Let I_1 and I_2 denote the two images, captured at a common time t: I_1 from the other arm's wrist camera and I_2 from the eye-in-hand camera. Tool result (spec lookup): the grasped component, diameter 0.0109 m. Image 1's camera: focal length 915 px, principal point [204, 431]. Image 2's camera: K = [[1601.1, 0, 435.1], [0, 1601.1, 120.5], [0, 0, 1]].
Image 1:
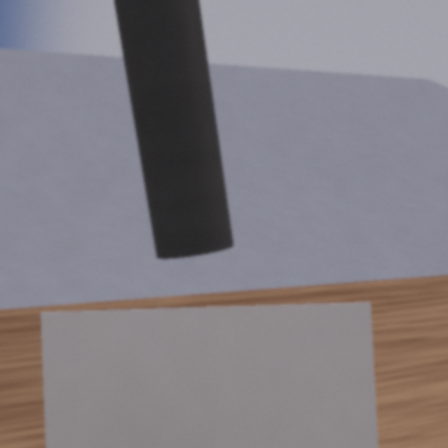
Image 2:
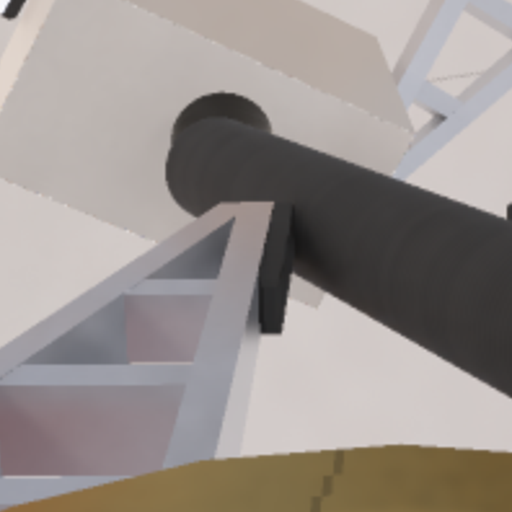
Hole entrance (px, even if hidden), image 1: [189, 320]
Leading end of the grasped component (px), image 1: [195, 251]
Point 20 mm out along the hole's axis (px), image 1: [182, 177]
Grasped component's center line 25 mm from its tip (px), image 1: [165, 59]
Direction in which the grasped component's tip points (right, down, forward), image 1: [0.15, 0.94, 0.30]
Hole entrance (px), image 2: [222, 139]
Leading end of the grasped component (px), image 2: [215, 168]
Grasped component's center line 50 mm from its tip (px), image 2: [414, 260]
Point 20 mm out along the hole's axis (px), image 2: [230, 215]
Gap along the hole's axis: 10 mm
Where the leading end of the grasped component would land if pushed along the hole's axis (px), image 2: [212, 134]
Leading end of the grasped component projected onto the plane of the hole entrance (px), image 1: [198, 320]
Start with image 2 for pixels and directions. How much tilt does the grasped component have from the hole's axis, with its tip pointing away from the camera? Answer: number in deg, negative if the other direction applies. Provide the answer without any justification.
13
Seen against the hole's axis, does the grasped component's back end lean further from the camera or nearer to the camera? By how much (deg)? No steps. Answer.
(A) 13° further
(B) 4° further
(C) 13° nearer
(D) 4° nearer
C
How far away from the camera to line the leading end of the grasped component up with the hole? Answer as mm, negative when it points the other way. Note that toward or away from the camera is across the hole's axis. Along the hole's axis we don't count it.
1
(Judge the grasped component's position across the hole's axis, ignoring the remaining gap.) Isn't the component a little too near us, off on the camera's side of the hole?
Yes
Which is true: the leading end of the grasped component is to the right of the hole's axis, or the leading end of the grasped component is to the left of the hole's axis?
Left
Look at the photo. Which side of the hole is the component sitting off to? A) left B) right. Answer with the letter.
A
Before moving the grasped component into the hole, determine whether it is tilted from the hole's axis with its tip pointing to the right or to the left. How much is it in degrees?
Left, 17°
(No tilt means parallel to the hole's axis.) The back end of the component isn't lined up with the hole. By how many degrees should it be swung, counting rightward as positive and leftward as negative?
-17°
